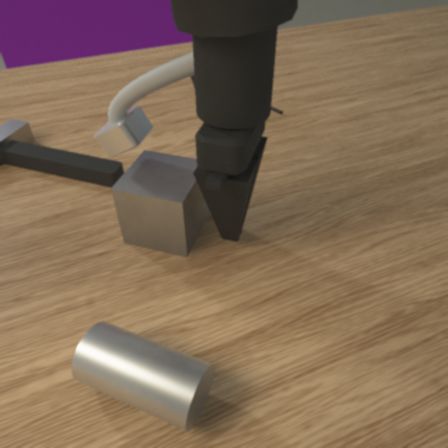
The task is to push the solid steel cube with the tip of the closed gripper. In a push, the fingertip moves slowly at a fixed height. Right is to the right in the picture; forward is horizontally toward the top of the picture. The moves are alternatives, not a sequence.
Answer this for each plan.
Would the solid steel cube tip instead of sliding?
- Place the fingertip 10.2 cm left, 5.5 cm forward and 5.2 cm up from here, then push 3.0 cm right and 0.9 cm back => No
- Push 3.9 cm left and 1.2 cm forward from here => No
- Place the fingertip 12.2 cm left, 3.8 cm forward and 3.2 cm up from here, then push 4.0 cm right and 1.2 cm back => No
